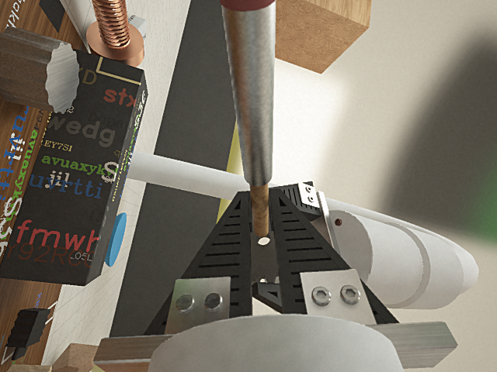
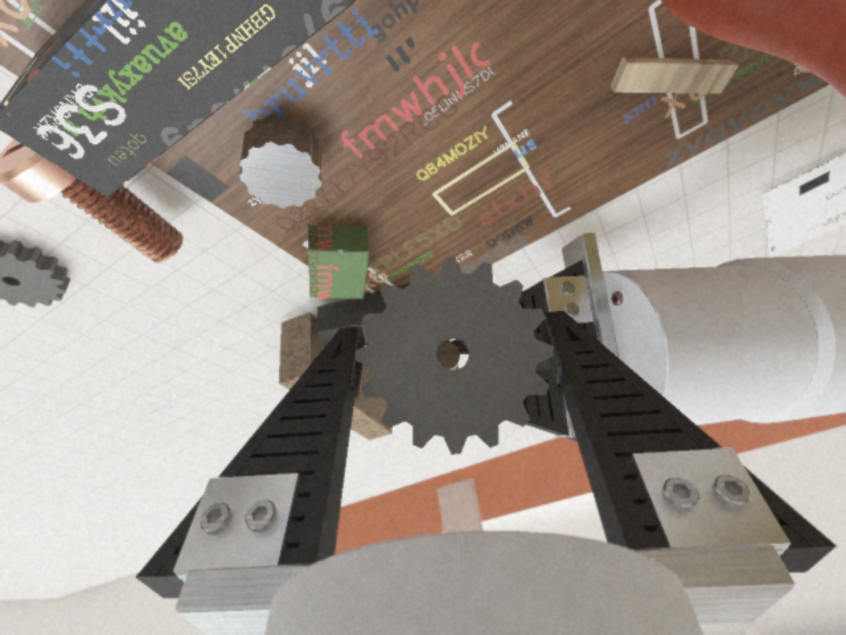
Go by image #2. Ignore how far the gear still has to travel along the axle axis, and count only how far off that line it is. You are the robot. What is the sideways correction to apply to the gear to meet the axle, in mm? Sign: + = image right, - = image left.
-1.7 mm
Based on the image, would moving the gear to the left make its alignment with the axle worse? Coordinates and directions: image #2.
No
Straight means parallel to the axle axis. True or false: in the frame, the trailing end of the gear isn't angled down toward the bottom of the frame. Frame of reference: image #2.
False
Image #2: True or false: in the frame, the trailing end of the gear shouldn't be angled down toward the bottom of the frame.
True
